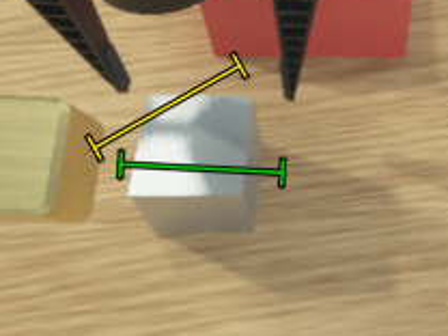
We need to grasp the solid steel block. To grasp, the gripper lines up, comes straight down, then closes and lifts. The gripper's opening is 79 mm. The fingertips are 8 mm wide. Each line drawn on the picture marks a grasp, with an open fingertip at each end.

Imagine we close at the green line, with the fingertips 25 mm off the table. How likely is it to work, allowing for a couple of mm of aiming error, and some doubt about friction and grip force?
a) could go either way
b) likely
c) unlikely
b
